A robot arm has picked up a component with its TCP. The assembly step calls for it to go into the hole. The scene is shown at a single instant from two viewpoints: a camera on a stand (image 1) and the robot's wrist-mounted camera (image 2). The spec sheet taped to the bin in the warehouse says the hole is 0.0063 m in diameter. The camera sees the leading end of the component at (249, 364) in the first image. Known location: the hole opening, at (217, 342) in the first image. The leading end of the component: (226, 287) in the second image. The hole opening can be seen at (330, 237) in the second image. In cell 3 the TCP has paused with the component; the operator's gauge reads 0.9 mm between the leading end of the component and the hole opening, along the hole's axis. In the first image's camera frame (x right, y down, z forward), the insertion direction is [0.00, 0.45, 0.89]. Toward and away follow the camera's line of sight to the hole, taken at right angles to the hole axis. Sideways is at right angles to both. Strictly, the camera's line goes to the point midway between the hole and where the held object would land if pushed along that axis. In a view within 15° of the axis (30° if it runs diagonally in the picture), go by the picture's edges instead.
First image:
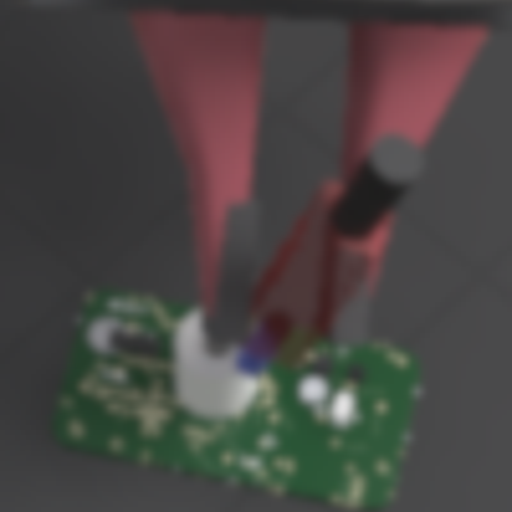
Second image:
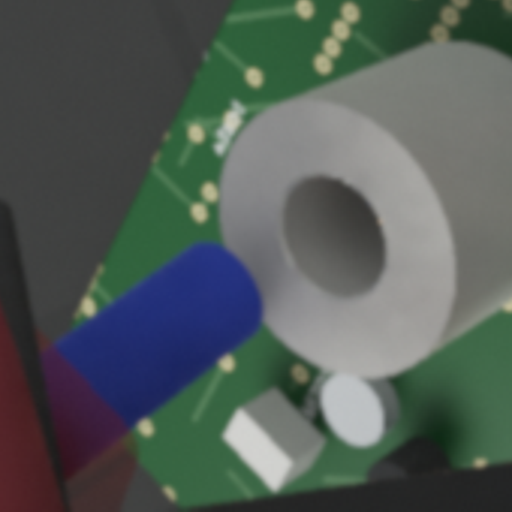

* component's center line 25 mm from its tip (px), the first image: (292, 304)
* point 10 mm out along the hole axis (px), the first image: (218, 315)
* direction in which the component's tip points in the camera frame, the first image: [-0.27, 0.38, 0.89]
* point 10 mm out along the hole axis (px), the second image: (218, 295)
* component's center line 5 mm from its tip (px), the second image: (163, 333)
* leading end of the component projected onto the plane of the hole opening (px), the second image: (235, 282)
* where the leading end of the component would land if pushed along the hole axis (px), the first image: (249, 366)
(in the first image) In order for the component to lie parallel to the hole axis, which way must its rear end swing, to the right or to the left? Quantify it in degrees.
16° left
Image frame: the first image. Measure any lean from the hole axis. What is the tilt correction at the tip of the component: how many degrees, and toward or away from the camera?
3° toward the camera
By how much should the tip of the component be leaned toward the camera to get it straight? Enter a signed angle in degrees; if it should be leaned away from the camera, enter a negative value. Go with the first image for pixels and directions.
3°
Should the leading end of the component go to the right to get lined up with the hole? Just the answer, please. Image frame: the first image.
no
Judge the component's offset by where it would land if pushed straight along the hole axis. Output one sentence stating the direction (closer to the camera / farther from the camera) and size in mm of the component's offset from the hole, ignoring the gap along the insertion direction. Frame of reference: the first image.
The component is 5 mm closer to the camera.
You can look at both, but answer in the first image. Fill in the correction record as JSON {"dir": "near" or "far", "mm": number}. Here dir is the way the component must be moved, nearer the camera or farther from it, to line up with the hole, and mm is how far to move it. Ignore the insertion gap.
{"dir": "far", "mm": 5}
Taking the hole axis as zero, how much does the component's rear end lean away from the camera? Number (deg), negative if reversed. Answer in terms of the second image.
14
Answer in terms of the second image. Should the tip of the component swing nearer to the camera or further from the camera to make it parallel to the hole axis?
further
